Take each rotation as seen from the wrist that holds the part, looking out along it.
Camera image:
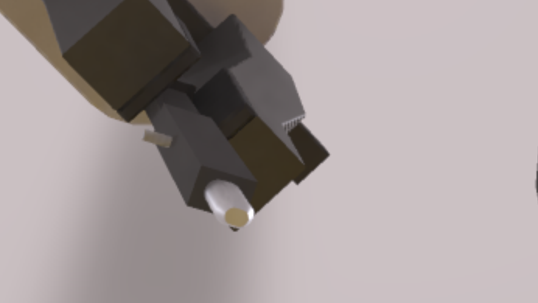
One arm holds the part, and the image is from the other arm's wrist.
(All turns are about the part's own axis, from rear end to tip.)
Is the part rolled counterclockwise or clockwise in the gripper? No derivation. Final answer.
clockwise
